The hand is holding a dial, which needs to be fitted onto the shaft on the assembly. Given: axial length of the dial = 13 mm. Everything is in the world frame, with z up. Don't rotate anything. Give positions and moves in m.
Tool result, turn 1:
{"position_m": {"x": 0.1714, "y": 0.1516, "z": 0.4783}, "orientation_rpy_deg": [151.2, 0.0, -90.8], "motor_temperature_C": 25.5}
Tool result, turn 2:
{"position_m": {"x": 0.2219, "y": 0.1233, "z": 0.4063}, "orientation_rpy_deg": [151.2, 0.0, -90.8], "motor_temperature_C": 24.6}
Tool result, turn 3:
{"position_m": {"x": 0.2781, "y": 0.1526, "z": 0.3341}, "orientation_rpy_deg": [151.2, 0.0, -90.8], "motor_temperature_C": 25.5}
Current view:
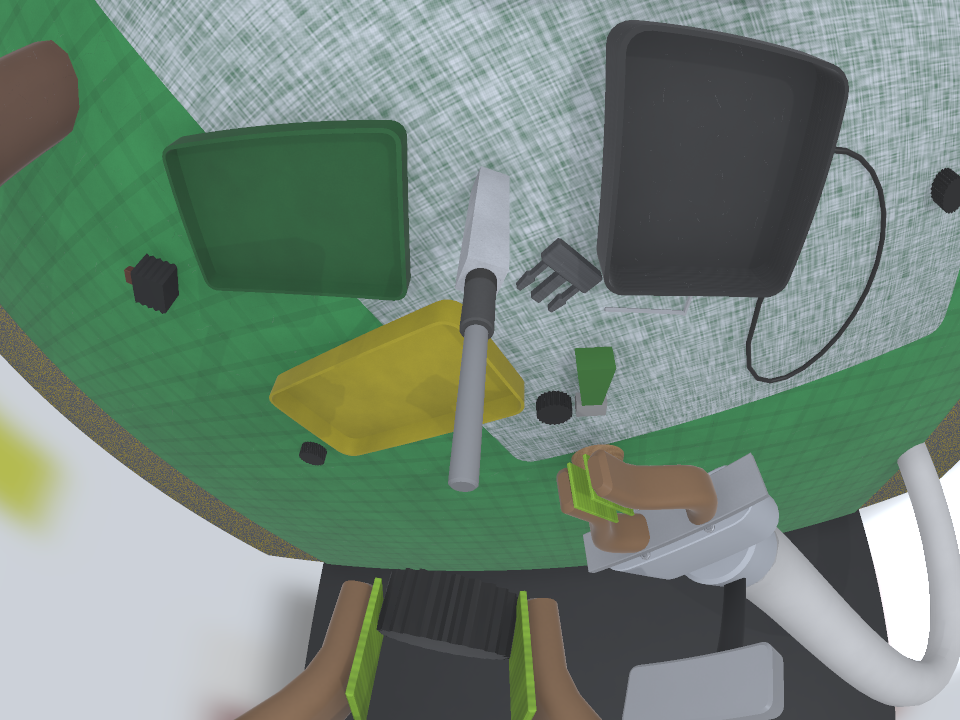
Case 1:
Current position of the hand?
{"x": 0.2781, "y": 0.1526, "z": 0.3341}

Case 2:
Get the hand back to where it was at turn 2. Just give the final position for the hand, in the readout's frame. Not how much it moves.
{"x": 0.2219, "y": 0.1233, "z": 0.4063}
